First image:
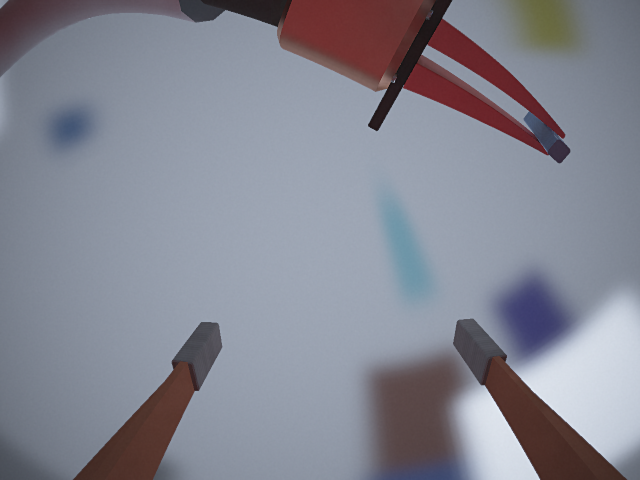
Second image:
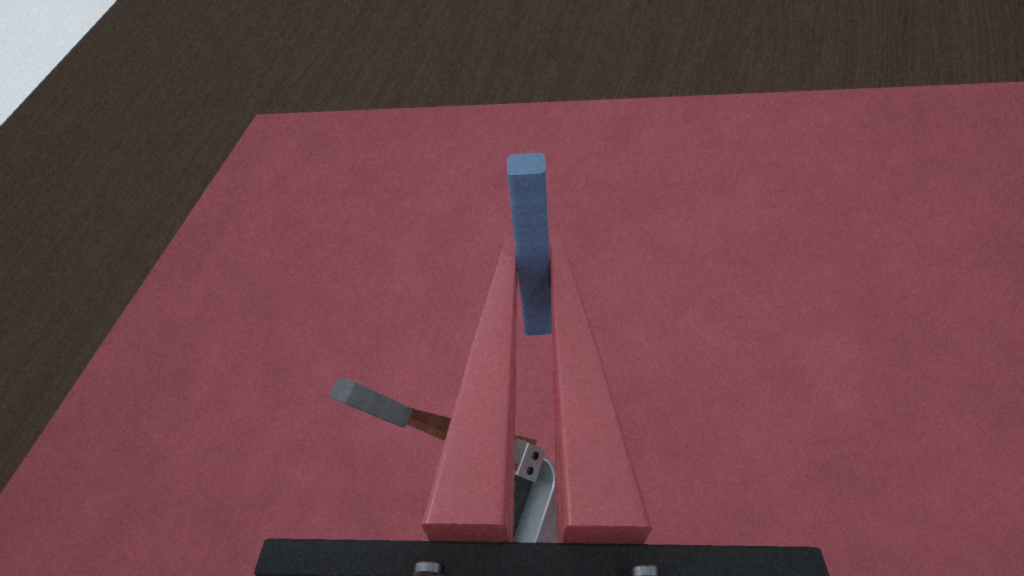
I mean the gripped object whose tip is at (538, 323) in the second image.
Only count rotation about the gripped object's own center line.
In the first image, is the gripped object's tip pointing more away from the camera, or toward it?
toward

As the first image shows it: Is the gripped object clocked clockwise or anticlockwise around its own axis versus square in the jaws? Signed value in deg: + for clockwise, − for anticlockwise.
1
